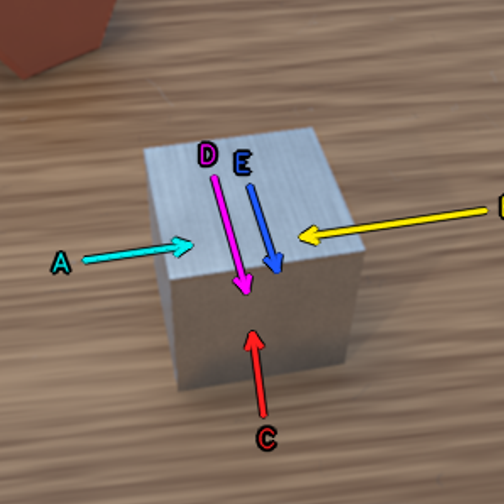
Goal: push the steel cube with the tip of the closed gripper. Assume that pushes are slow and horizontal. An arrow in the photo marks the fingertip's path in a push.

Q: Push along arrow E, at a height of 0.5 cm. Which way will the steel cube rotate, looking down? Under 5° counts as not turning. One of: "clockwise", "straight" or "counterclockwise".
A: clockwise
